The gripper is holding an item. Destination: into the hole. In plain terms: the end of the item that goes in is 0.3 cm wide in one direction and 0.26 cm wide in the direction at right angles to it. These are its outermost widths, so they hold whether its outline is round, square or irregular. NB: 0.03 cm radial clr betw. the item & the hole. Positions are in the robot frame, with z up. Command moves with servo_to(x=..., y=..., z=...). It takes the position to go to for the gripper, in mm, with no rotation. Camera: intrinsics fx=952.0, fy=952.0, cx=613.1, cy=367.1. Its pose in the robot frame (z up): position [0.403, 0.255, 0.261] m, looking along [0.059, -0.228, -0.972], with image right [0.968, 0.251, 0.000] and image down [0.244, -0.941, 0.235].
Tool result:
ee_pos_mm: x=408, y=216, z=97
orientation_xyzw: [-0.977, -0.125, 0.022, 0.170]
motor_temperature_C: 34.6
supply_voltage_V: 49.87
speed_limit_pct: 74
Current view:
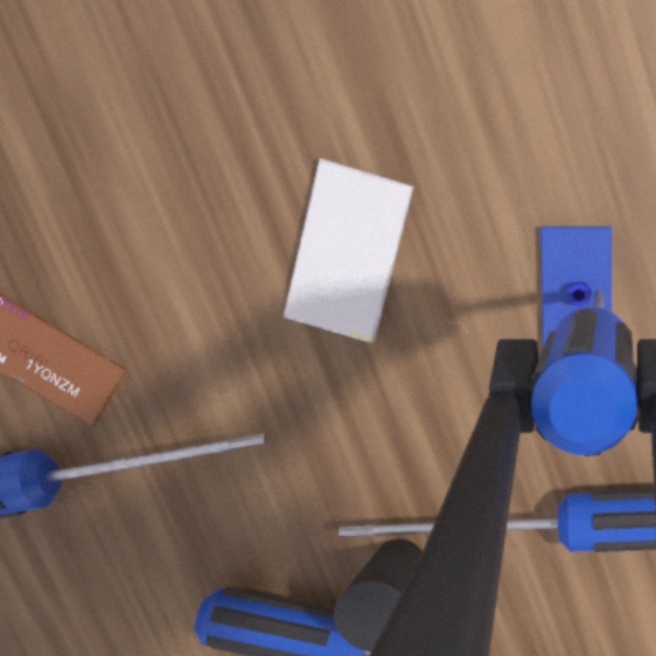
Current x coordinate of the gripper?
408 mm
